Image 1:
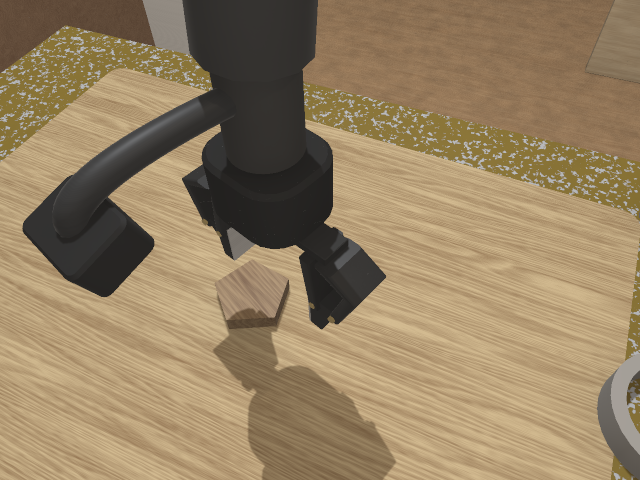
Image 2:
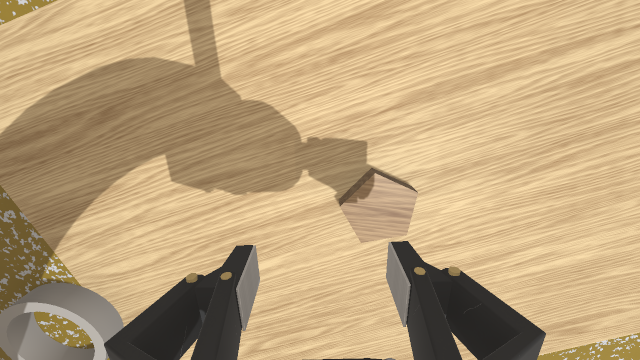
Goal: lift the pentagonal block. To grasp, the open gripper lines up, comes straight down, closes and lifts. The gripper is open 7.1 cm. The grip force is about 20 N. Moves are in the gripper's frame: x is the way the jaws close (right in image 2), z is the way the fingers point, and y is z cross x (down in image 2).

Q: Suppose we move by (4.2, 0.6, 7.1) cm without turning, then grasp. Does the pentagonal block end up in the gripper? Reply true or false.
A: true

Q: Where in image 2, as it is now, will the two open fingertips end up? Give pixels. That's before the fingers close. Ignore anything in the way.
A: (329, 212) and (417, 210)

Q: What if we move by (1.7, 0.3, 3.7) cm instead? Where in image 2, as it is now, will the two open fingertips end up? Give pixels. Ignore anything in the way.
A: (294, 232) and (397, 229)

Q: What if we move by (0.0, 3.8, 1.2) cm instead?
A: (268, 300) and (378, 297)
